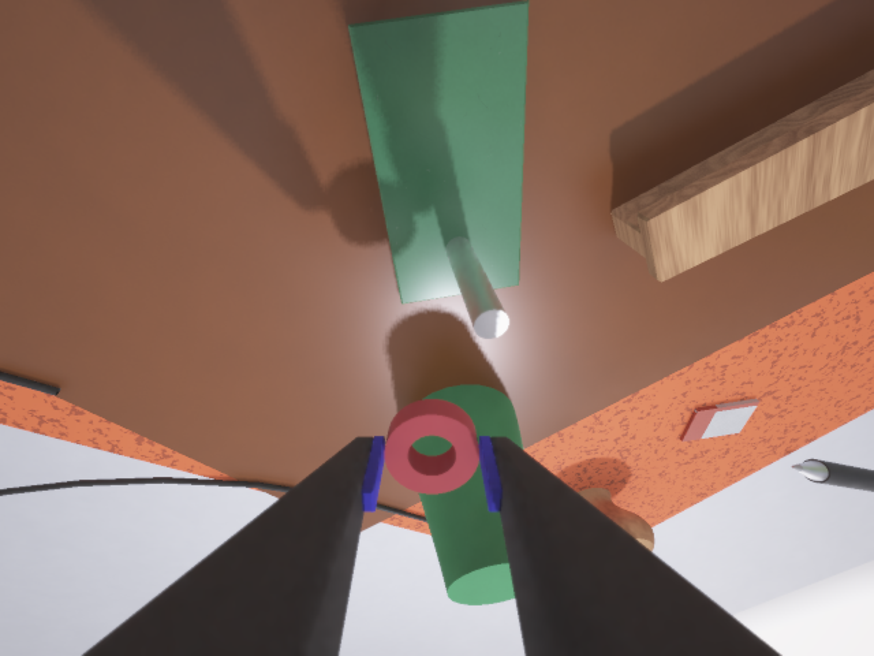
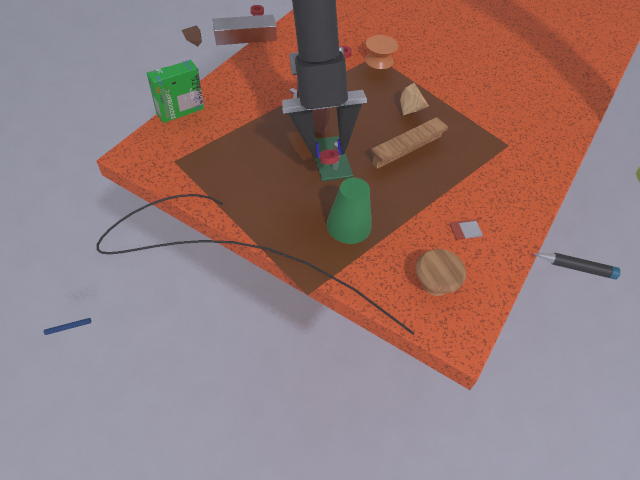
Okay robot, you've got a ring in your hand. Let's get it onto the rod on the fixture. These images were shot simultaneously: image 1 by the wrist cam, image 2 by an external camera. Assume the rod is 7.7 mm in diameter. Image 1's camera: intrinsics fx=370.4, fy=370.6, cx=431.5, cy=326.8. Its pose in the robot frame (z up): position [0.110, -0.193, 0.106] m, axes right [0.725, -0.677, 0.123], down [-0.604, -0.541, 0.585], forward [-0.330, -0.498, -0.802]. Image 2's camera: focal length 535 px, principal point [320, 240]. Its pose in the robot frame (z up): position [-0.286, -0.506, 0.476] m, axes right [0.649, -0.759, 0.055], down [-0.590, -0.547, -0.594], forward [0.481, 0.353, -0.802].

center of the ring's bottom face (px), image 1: [432, 437]
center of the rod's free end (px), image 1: [491, 324]
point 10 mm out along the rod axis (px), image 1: [504, 354]
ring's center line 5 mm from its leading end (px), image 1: [432, 450]
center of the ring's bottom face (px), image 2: [329, 159]
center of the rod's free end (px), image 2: [337, 144]
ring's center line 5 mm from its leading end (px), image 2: [329, 155]
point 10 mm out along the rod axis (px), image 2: [338, 137]
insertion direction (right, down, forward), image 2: [-0.06, 0.59, 0.80]
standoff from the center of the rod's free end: 5 mm
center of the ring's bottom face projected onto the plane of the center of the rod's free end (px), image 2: [329, 162]
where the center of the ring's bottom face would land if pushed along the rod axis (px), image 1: [429, 421]
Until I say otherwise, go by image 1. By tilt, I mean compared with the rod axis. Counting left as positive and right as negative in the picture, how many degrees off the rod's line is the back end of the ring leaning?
3°
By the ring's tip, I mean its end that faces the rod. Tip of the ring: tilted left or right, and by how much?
Right by 3°
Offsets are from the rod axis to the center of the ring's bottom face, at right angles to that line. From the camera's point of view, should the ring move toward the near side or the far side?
Toward the near side.
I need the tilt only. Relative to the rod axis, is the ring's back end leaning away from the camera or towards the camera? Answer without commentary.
towards
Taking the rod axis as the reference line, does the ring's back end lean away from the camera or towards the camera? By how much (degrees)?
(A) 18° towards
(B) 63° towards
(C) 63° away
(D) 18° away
A
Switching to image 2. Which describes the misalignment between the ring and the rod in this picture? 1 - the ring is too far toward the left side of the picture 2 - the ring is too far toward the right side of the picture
1
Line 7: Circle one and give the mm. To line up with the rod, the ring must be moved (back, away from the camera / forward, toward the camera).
Back, away from the camera, 32 mm
